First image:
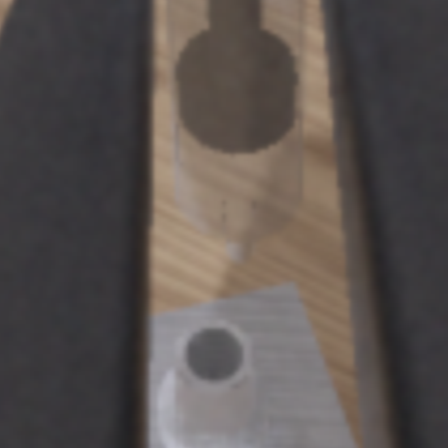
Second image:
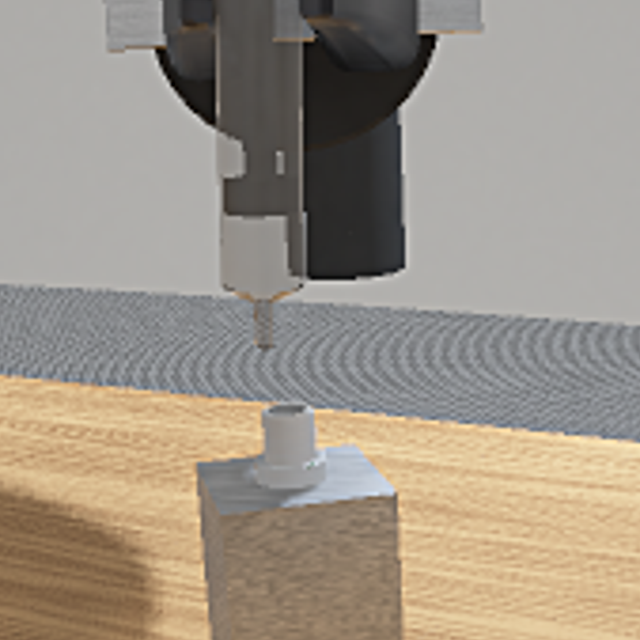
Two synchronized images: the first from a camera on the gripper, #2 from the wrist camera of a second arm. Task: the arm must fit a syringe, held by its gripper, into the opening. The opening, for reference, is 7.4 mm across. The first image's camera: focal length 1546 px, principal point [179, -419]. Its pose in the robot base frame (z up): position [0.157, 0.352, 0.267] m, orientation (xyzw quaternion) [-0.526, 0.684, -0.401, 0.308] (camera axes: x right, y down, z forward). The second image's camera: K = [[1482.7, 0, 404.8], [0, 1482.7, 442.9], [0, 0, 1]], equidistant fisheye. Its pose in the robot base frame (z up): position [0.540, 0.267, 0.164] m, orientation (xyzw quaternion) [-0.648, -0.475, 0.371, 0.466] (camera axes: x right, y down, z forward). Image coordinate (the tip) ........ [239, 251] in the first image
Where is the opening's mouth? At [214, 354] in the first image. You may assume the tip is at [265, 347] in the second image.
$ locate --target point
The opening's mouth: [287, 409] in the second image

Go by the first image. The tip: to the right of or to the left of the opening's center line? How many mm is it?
2.9 mm right

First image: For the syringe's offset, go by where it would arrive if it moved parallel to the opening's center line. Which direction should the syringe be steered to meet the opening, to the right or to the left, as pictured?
It should be steered to the left.

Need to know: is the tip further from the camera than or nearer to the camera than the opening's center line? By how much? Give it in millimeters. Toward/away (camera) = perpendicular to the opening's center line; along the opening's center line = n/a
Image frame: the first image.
4.7 mm further

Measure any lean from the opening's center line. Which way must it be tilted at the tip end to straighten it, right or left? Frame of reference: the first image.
left

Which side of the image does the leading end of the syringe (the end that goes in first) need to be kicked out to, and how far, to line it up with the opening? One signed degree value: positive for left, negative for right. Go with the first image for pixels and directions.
2°
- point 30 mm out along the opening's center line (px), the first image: [217, 190]
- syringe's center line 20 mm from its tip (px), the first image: [237, 138]
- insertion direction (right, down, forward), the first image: [0.00, 0.87, 0.49]
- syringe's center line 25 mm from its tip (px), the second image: [261, 213]
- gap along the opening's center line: 13.3 mm
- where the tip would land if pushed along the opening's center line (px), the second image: [269, 416]
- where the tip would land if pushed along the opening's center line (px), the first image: [237, 321]

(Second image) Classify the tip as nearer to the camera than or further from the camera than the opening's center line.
nearer

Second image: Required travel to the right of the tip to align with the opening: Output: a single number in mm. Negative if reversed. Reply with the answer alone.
3.4
